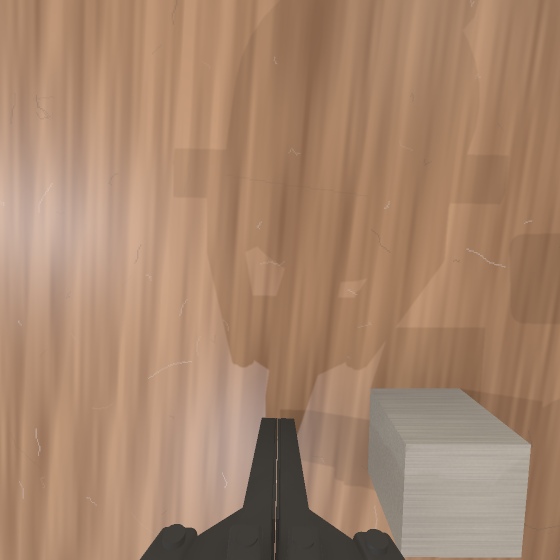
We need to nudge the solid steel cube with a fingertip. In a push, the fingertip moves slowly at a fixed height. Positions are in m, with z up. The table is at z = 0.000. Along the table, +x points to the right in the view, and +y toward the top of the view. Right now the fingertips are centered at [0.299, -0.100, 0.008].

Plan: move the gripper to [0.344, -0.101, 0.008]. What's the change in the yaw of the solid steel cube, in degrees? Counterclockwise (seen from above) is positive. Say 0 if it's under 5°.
0

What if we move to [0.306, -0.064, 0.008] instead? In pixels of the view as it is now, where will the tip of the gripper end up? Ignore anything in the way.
[296, 348]

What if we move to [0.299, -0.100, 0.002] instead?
[277, 433]
